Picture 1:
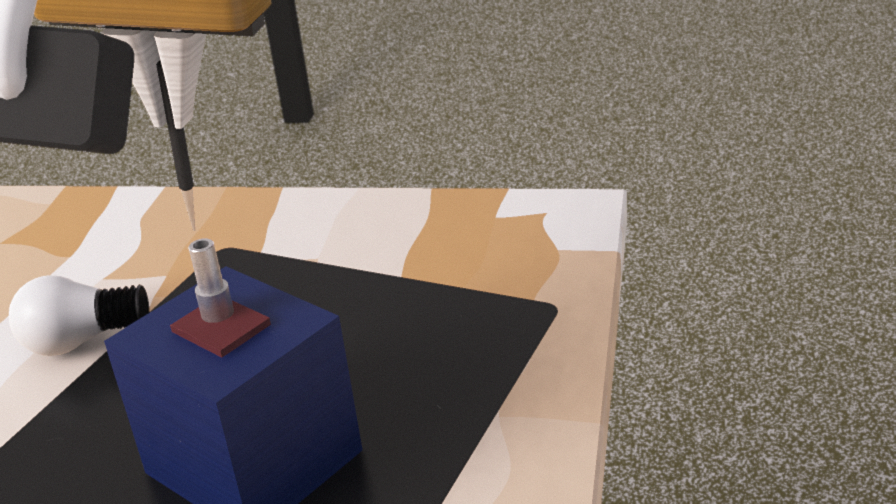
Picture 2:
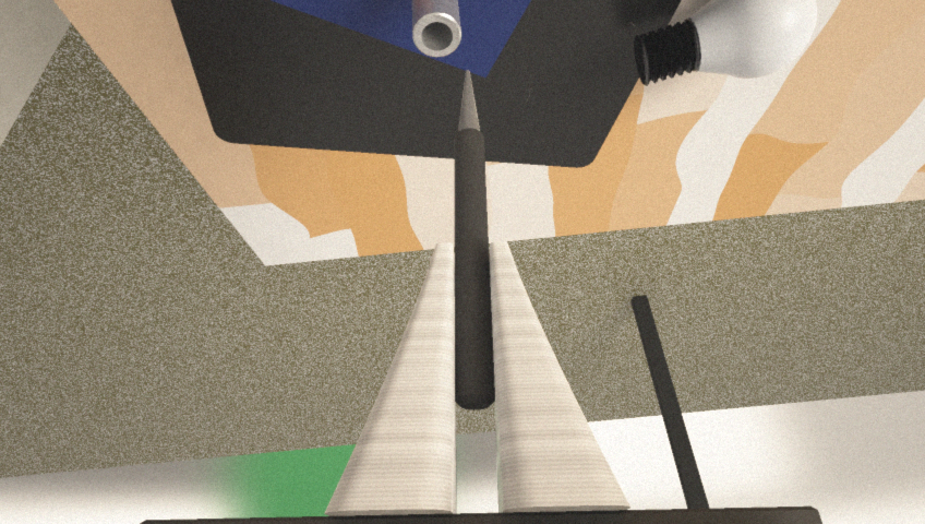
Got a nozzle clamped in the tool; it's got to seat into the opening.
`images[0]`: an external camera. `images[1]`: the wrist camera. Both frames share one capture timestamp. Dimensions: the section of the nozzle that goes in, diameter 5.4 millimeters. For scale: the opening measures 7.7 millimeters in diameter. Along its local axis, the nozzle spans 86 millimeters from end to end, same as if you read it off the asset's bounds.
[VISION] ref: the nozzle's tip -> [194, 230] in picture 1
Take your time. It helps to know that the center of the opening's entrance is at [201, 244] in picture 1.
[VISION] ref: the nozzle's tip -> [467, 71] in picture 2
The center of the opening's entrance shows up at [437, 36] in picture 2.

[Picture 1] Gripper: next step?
Swing the nozzle's rear end 3° left, pivoting on its tip. Shift the nozzle 1.4 mm right and 11.6 mm closer to the camera. Then guide it straight in.

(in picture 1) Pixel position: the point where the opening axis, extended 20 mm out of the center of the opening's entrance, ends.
[191, 207]

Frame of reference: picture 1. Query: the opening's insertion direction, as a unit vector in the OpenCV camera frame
[0.09, 0.85, 0.52]

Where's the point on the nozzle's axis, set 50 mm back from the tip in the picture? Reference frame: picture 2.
[471, 231]

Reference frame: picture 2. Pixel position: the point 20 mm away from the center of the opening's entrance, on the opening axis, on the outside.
[440, 91]

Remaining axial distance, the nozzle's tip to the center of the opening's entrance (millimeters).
1.7 mm

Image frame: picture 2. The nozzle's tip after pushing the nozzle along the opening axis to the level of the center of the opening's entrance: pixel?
[467, 67]

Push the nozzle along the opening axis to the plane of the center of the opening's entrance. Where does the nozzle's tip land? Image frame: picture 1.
[195, 233]

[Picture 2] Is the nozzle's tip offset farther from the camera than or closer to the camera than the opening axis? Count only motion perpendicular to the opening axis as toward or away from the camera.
Farther
